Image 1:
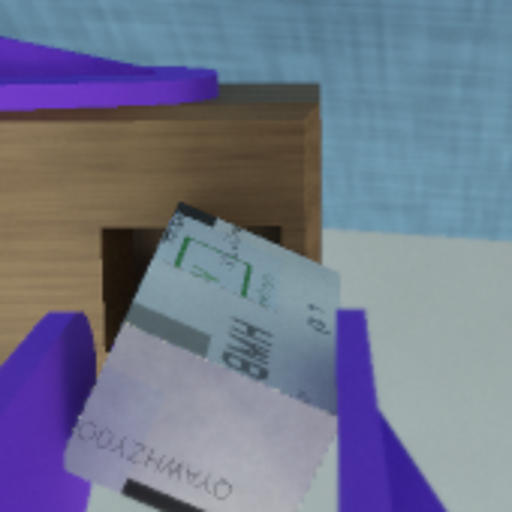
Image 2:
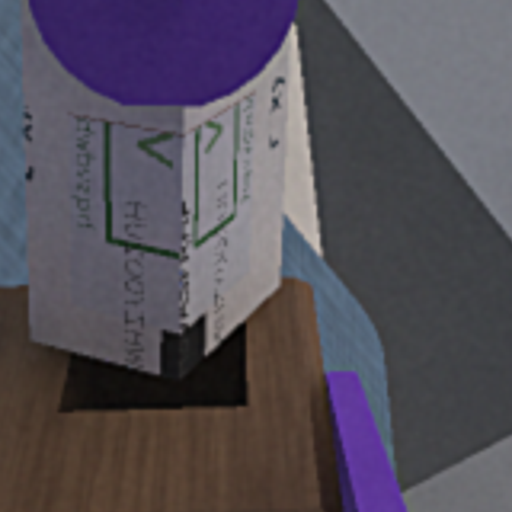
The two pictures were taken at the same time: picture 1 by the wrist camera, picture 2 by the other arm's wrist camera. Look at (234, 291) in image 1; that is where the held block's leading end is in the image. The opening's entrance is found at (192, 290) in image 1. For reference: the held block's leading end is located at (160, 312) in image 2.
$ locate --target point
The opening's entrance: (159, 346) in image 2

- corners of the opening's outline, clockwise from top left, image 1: (100, 227), (281, 226), (283, 351), (104, 353)
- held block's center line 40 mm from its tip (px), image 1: (200, 437)
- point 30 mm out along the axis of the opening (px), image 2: (140, 27)
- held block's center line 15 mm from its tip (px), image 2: (162, 164)
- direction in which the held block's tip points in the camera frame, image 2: [-0.03, 0.94, 0.34]
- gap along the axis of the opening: 0.9 mm
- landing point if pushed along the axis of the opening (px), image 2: (161, 320)
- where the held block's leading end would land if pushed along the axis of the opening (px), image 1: (235, 289)

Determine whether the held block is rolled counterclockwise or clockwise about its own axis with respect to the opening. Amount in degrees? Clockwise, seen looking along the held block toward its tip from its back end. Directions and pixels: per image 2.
clockwise, 26°

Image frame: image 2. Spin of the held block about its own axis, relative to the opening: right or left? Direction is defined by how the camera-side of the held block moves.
left

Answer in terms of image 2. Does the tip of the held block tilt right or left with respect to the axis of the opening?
left

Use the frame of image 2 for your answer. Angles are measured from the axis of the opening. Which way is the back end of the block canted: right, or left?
It's canted right.

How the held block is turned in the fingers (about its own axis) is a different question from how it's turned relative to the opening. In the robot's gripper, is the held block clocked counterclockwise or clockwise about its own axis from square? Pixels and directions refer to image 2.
clockwise

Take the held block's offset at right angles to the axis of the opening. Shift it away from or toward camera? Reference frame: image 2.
Toward

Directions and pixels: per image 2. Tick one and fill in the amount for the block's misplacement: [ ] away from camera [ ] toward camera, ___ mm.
Away from camera, 5.3 mm

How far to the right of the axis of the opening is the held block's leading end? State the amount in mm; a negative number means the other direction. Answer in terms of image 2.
0.3

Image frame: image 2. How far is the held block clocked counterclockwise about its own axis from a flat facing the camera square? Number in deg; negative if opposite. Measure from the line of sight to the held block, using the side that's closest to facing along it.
-28

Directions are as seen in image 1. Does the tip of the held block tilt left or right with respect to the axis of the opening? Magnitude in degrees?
left, 1°

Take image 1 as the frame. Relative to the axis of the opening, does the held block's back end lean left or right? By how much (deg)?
right, 1°
